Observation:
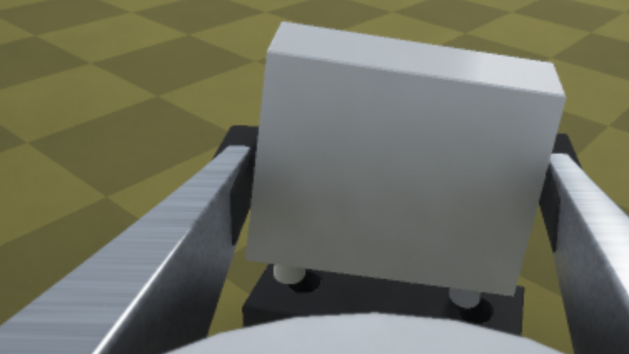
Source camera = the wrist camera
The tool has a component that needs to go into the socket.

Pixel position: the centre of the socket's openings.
[388, 294]
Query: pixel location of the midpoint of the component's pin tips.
[377, 285]
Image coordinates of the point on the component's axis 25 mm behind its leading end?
[392, 202]
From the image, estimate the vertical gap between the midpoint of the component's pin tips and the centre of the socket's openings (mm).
3.1
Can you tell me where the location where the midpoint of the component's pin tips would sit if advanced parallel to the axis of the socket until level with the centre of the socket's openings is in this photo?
[376, 296]
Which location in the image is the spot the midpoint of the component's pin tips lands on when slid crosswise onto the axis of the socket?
[388, 284]
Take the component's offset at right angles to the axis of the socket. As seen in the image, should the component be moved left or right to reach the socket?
Right
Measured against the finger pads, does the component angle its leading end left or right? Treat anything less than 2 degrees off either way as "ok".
Left
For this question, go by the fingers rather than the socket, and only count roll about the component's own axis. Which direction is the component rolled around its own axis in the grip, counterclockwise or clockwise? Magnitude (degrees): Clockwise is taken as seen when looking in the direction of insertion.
0 degrees
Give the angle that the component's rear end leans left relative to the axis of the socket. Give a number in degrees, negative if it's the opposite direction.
-7
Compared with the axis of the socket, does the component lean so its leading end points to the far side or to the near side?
Far side
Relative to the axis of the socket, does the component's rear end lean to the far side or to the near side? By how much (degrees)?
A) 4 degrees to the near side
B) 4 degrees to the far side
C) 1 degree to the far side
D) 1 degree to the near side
A
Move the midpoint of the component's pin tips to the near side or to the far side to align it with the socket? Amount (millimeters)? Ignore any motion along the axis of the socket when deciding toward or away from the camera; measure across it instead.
0.7 mm to the far side
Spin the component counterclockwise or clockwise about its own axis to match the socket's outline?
Clockwise
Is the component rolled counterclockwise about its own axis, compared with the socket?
Yes
